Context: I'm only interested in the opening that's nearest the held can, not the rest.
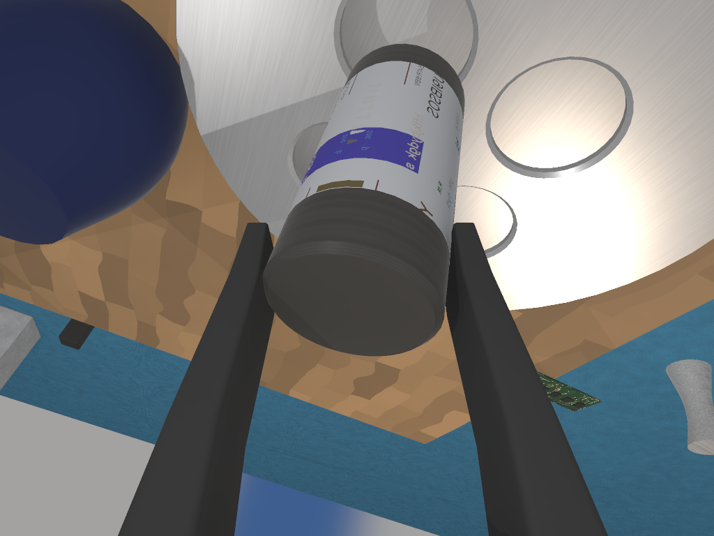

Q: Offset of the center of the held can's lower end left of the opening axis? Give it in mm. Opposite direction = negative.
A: -6.1
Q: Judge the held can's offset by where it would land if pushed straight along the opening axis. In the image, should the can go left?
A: Yes
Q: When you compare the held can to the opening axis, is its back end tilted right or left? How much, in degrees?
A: 0°
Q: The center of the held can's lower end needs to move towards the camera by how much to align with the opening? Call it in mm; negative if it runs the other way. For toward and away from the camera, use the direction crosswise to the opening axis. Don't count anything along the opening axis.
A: 10.9
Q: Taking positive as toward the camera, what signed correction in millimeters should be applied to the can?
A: +10.9 mm
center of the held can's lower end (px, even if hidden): (403, 103)
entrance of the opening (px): (403, 43)
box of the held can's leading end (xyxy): [350, 47, 459, 149]
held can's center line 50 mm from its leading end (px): (381, 187)
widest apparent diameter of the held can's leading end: 110 px
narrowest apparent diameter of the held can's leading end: 101 px
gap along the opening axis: 22.8 mm
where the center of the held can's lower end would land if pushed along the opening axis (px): (411, 74)
